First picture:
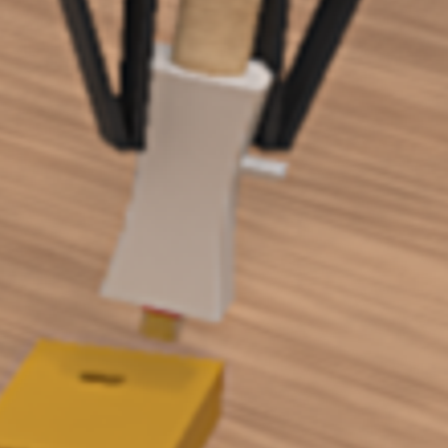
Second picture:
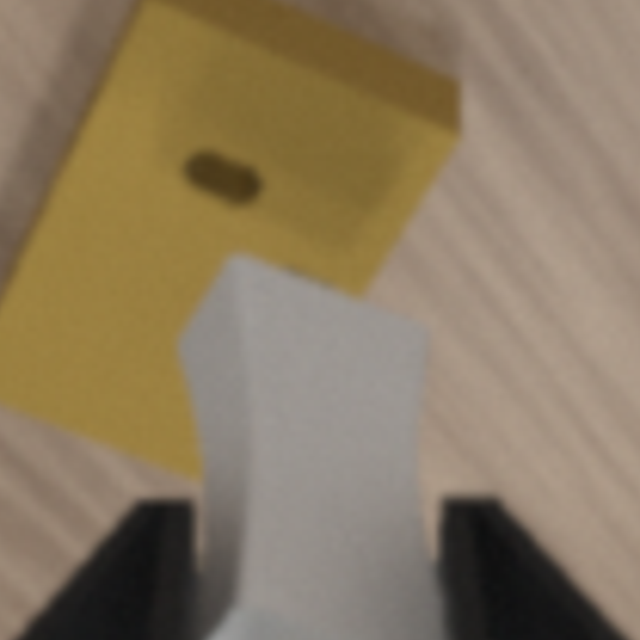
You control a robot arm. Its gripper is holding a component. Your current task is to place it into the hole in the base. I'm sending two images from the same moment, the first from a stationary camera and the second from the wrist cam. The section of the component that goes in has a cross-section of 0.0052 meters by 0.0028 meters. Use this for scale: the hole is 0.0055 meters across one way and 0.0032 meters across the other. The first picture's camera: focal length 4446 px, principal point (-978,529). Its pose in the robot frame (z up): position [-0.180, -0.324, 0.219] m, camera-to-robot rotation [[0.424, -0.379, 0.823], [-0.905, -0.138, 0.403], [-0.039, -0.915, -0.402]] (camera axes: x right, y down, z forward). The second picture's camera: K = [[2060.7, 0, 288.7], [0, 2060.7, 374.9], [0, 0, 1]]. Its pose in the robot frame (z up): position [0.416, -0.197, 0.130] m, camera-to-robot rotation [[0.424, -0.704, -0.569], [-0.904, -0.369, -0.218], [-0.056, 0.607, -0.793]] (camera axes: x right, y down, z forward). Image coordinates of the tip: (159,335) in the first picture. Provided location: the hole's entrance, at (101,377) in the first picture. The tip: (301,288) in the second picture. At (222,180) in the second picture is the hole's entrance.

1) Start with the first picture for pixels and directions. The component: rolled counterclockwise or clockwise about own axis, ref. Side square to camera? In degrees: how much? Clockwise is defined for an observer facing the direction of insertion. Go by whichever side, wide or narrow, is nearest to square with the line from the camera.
Unclear from this view: probably between 16 degrees clockwise and 28 degrees counterclockwise. A closer look or another angle would help.

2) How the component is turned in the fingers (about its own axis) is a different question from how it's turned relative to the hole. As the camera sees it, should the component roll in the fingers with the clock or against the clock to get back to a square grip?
against the clock

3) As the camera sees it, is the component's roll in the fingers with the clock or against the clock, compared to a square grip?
with the clock

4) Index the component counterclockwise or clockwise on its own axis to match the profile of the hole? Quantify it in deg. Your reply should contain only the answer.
Counterclockwise, 2 degrees

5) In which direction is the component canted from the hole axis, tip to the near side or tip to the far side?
Far side

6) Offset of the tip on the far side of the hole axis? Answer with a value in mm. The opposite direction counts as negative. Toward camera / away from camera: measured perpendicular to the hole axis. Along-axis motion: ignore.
-3

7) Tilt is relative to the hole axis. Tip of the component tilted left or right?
Left

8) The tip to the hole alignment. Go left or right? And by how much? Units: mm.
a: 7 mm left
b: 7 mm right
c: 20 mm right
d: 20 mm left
a

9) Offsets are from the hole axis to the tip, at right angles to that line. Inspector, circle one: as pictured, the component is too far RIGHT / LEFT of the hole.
Right
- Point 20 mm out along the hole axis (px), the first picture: (110,226)
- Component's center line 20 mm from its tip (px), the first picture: (186,186)
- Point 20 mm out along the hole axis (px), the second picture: (196,351)
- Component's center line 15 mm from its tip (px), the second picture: (309,438)
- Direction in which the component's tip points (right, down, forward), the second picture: [-0.03, -0.66, 0.75]
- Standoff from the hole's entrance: 7 mm
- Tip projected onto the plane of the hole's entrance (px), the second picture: (306,232)
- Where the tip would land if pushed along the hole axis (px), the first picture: (156,388)

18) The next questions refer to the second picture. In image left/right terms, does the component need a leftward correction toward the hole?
Yes

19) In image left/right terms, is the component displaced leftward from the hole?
No
